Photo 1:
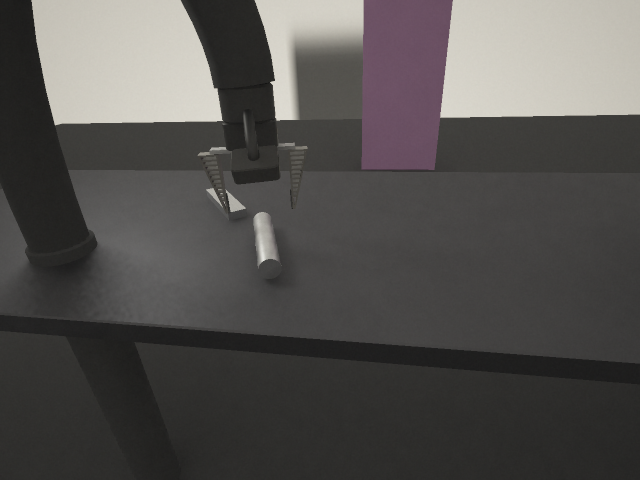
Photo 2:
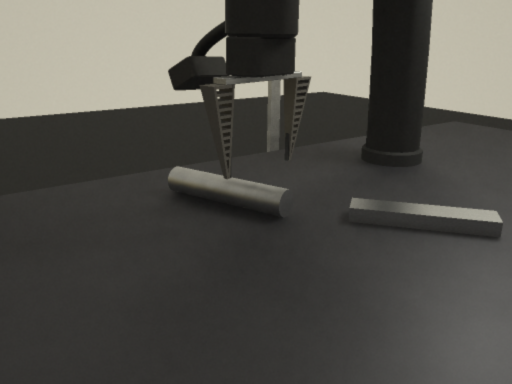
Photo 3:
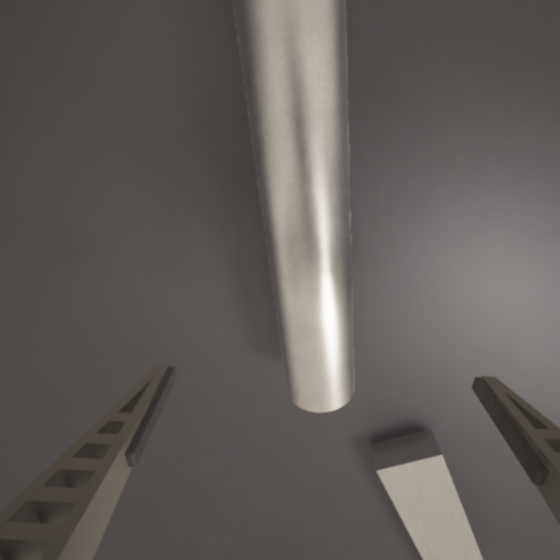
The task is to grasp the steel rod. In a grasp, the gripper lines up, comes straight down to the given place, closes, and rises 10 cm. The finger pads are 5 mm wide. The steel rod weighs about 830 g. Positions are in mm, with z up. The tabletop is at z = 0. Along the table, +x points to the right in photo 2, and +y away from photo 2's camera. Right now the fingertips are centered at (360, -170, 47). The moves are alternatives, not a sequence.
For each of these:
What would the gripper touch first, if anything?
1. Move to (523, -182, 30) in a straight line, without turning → Nothing
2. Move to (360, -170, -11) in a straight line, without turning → The table
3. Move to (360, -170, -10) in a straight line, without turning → The table
